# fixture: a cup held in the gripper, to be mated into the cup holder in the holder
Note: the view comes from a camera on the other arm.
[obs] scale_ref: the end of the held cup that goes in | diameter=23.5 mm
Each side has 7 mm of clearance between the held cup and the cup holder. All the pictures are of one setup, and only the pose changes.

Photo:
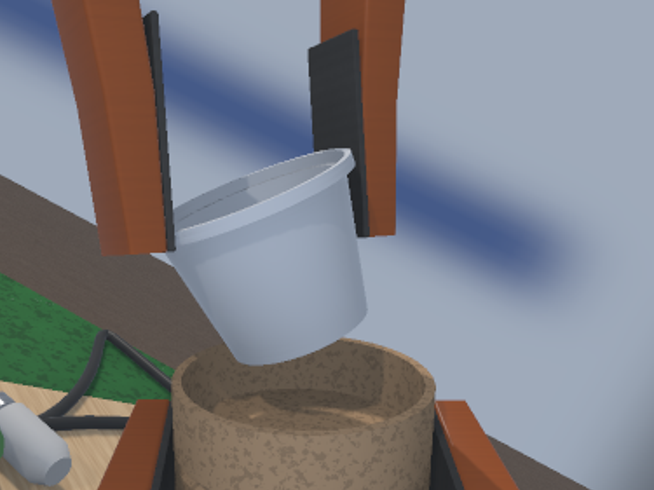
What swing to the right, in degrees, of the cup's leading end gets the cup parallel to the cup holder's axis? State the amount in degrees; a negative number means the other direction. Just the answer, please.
-21

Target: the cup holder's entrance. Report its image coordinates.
(301,376)

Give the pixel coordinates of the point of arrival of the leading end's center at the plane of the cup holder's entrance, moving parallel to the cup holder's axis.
(299,354)

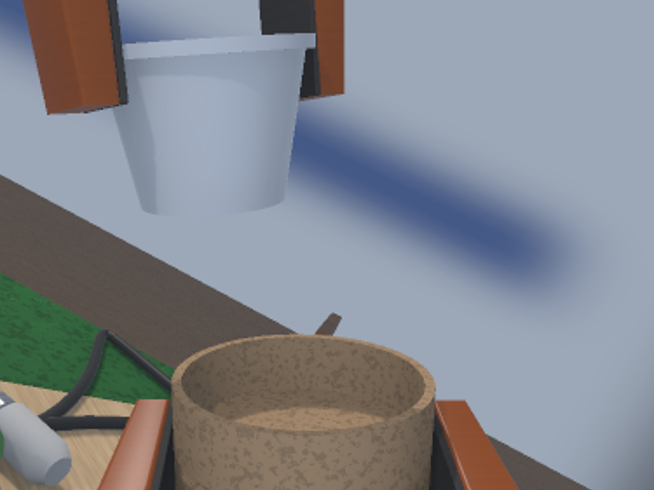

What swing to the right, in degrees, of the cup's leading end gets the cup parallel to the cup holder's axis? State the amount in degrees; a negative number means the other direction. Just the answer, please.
-3

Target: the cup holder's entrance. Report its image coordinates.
(301,376)

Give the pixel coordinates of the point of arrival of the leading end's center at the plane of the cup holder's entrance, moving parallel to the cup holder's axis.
(216,347)

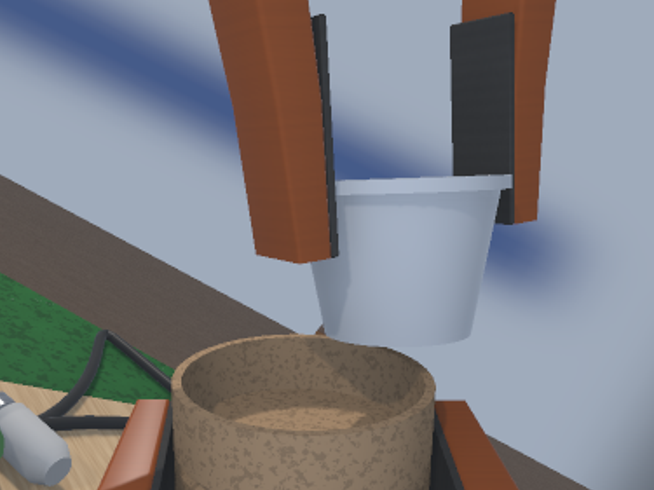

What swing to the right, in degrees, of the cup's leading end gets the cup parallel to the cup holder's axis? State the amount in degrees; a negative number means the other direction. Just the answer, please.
-2

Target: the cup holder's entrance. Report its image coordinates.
(301,376)

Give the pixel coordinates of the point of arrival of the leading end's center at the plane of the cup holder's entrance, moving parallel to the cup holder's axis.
(395,355)

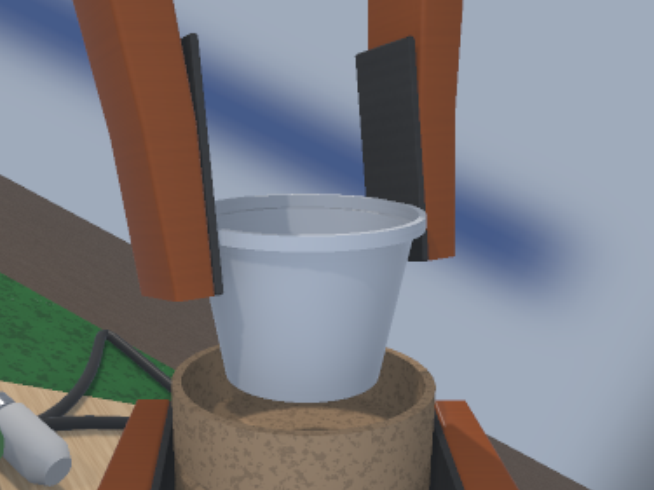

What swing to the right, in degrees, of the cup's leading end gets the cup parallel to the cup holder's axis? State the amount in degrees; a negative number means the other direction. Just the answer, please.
0

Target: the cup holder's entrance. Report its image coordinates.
(301,376)

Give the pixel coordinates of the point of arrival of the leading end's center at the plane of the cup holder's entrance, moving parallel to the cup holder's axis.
(301,376)

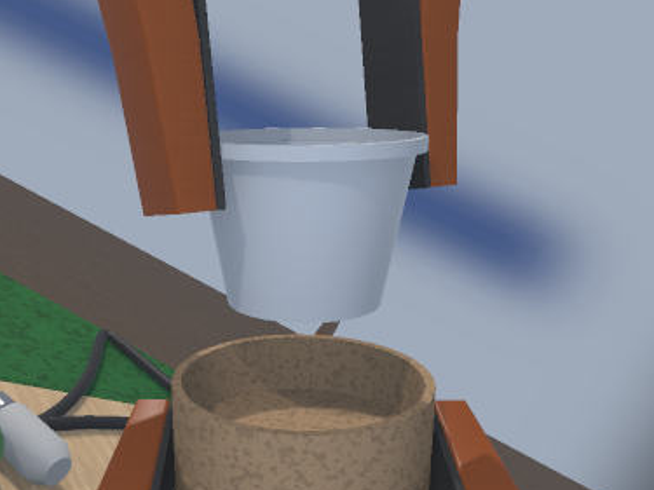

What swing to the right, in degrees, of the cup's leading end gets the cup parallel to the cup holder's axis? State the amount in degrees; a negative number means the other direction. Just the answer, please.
0

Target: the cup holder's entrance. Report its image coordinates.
(301,376)

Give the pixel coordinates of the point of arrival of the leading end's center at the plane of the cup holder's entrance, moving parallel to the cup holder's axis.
(302,369)

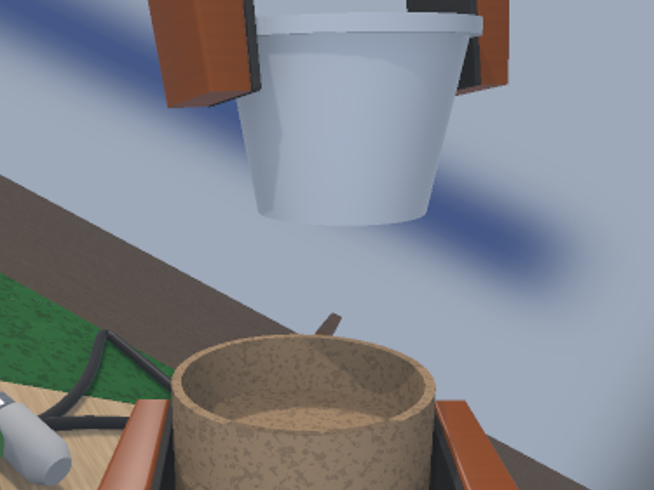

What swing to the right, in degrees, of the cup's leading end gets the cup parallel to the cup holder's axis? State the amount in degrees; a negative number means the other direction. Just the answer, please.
0

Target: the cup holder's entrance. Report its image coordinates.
(301,376)

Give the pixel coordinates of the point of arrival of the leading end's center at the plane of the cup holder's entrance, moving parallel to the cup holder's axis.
(336,384)

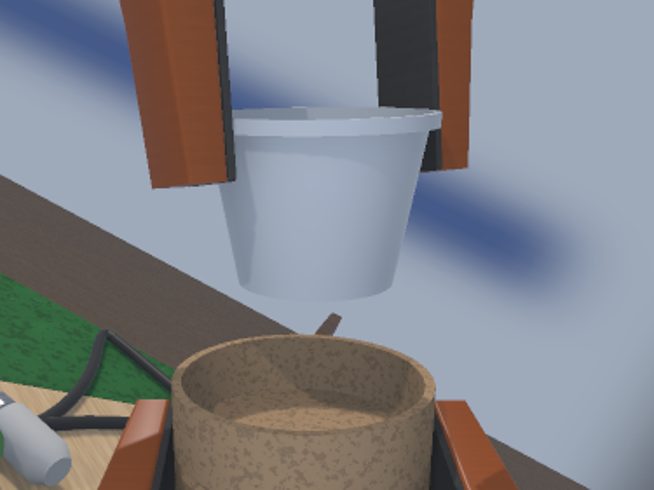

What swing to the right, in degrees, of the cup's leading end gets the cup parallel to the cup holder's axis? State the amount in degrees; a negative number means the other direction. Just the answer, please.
0

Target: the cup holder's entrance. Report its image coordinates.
(301,376)

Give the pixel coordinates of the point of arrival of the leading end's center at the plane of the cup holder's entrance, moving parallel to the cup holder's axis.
(313,369)

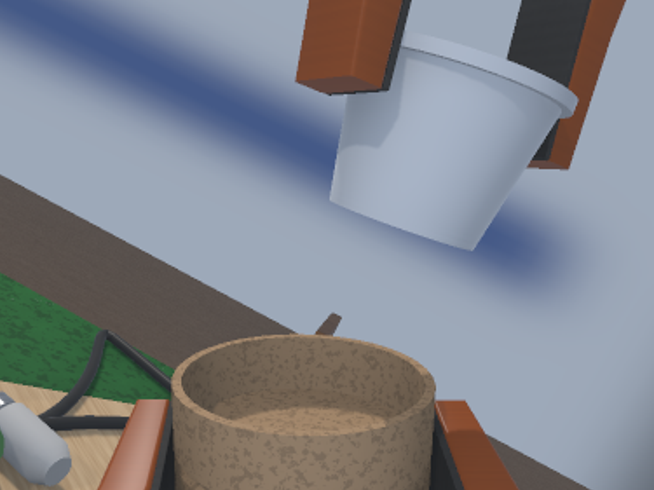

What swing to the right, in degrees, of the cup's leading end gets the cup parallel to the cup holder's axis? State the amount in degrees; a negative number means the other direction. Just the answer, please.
+19

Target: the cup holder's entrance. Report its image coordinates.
(301,376)

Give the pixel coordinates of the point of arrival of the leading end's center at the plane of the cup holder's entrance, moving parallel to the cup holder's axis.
(393,357)
